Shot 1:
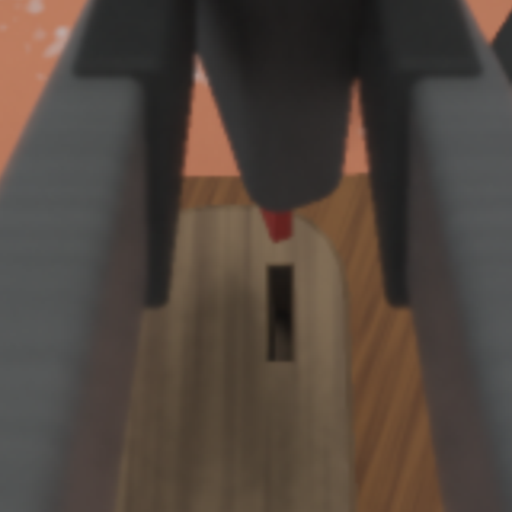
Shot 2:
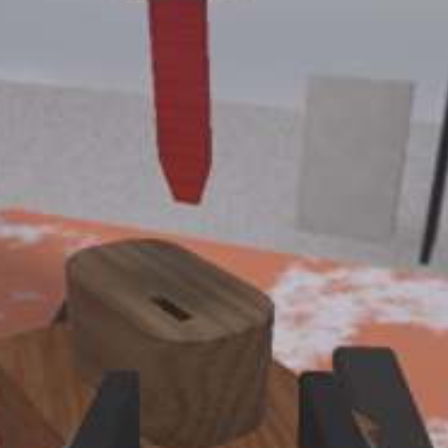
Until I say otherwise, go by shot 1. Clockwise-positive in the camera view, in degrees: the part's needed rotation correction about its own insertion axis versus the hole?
20°
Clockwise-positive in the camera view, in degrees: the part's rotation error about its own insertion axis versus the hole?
-20°
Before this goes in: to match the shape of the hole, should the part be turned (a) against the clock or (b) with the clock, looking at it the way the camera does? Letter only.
b
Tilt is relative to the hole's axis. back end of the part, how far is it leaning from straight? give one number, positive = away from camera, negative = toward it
-3°
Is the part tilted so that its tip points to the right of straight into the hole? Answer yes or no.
no
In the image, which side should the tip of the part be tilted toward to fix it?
Right
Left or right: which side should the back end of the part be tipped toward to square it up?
Left
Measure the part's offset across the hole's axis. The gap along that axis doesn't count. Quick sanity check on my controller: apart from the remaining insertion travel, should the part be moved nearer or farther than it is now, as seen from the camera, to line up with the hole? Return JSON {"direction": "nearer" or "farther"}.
{"direction": "nearer"}
